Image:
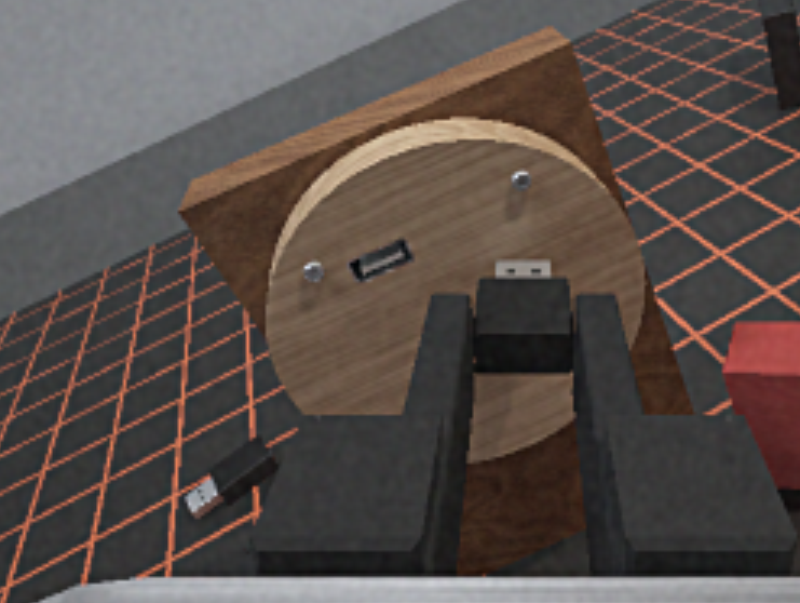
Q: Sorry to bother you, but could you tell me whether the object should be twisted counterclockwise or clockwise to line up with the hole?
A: Counterclockwise

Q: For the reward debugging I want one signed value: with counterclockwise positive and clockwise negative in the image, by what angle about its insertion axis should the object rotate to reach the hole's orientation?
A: 21°

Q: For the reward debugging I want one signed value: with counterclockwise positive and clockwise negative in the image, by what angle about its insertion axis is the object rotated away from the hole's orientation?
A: -21°

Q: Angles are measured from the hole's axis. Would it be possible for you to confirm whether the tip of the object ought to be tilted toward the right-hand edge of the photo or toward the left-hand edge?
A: It ought to be tilted toward the left-hand edge.

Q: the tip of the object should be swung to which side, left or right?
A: left

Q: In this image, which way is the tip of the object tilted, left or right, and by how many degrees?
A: Right, 12 degrees

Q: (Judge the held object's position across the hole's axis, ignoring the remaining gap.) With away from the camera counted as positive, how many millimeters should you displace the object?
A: -10 mm

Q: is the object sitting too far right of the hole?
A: yes

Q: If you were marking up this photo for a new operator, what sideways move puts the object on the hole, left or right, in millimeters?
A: Left, 29 mm

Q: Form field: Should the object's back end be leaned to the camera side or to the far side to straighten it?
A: The back end should be leaned 7° to the far side.
